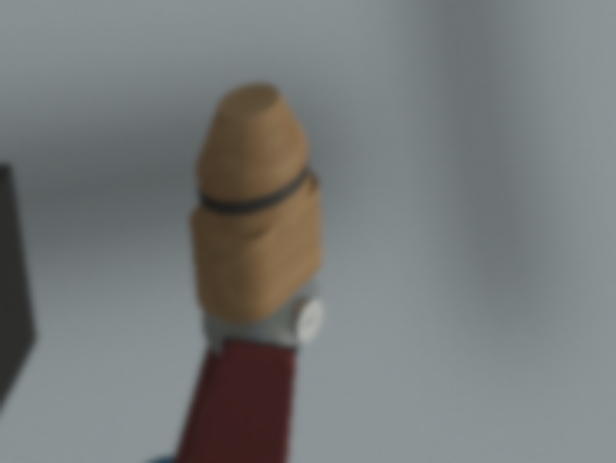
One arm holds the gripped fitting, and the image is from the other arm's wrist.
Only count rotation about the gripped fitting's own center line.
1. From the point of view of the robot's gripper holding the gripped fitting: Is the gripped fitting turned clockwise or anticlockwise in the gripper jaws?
Anticlockwise

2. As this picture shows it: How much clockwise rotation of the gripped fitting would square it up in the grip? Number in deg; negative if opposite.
-31

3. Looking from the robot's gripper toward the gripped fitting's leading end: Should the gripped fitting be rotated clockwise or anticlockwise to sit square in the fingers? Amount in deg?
31° clockwise
